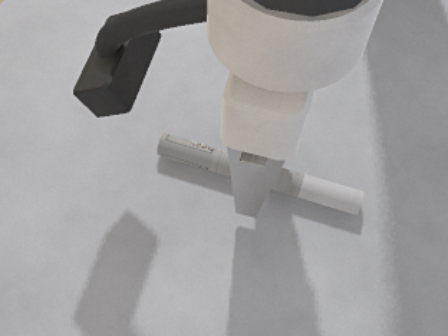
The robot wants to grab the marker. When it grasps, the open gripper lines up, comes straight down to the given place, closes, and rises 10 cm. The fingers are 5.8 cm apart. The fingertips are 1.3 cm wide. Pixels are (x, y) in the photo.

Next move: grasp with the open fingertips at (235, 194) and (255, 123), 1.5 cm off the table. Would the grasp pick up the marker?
No.
